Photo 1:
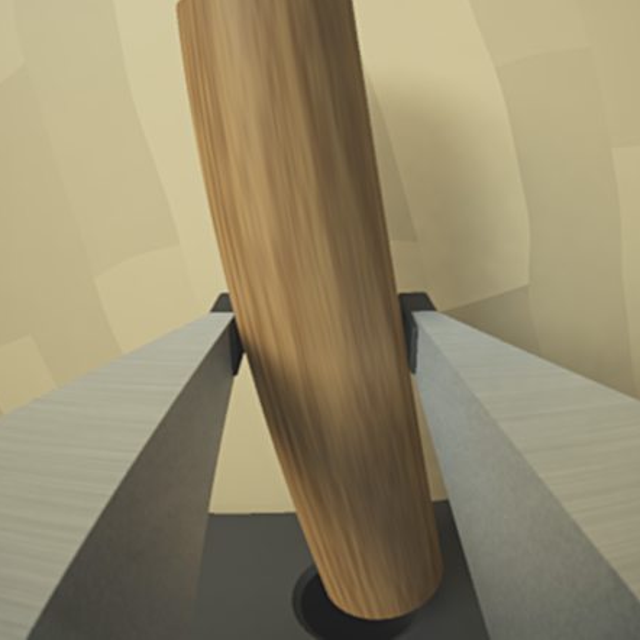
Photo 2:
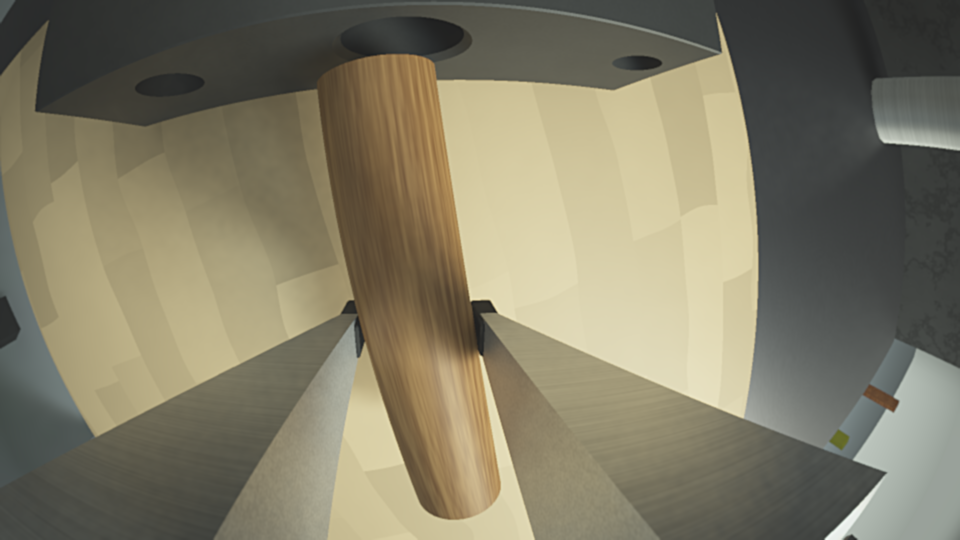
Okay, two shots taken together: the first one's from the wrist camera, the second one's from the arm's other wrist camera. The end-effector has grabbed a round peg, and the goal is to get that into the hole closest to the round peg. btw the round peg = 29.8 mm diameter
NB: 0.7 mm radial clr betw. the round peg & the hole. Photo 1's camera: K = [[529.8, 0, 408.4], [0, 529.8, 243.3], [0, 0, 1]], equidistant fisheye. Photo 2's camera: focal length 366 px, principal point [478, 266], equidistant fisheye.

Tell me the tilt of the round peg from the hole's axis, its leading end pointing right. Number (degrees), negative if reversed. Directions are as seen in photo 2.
-6
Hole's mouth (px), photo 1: [359, 595]
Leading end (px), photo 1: [383, 572]
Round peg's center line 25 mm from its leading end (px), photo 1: [364, 504]
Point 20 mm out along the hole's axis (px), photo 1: [351, 545]
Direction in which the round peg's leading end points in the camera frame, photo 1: [0.14, 0.95, 0.26]
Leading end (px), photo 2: [375, 76]
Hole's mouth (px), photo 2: [402, 45]
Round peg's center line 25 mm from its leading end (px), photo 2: [389, 171]
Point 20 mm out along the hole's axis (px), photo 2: [403, 119]
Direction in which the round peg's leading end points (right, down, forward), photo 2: [-0.14, -0.96, -0.24]
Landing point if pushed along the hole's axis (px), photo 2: [375, 47]
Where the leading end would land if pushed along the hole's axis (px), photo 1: [385, 591]
